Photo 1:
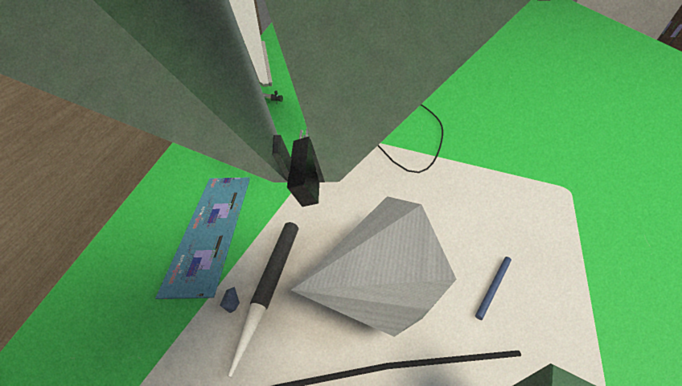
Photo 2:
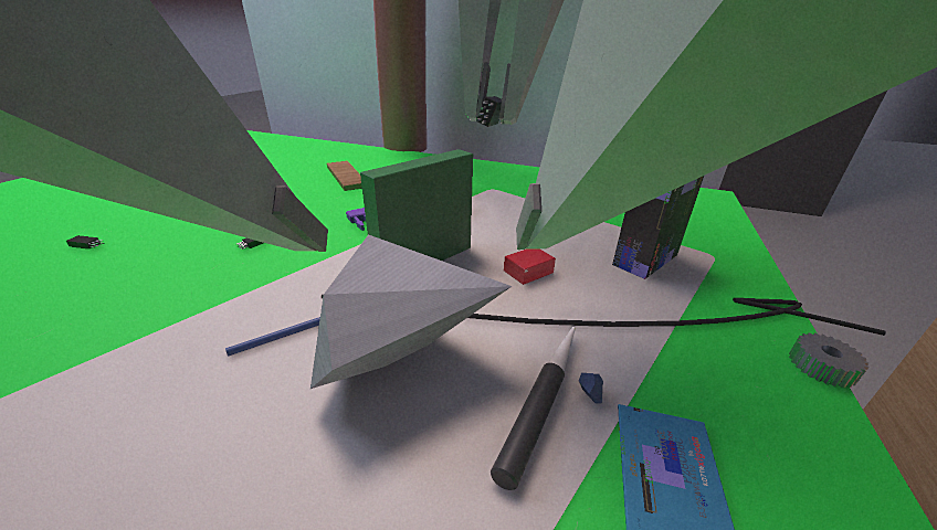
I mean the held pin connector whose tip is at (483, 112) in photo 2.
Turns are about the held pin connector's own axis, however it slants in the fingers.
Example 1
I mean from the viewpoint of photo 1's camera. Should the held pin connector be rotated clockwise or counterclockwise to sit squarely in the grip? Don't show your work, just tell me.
clockwise
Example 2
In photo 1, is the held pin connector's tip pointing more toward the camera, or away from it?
away
